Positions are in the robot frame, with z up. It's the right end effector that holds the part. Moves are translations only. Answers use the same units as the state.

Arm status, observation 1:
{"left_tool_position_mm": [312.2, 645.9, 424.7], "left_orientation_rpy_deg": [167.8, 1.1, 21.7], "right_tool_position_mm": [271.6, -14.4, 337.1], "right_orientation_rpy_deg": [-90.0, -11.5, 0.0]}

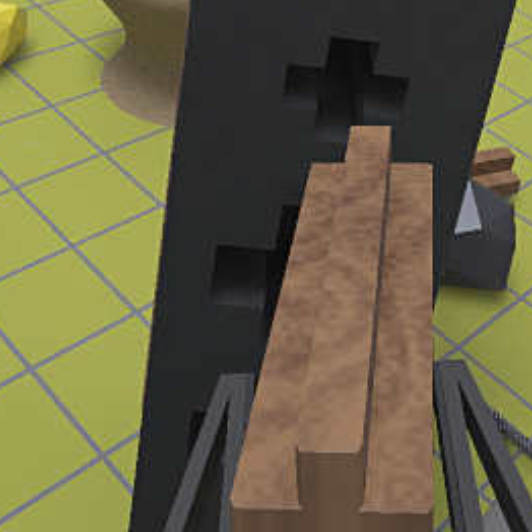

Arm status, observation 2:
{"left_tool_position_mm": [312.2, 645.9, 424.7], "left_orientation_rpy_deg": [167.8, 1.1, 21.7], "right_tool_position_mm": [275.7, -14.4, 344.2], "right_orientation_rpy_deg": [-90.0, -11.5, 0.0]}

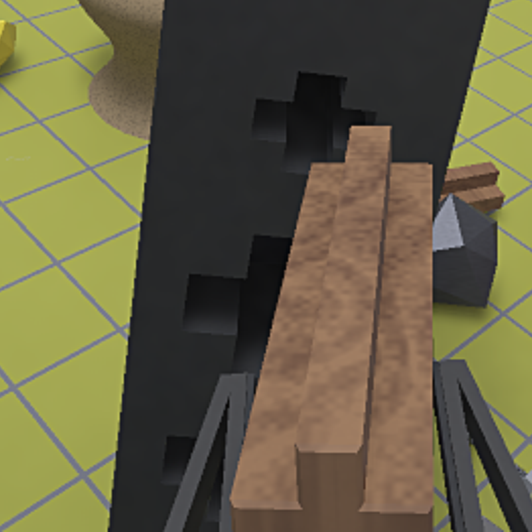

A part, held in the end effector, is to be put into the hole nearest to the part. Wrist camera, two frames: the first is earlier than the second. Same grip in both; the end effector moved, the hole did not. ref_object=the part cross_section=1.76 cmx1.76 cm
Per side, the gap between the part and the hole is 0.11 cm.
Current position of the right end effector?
[275.7, -14.4, 344.2]
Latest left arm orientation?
[167.8, 1.1, 21.7]
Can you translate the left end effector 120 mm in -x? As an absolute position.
[192.2, 645.9, 424.7]
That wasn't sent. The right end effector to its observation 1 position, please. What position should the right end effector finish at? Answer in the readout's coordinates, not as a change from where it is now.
[271.6, -14.4, 337.1]
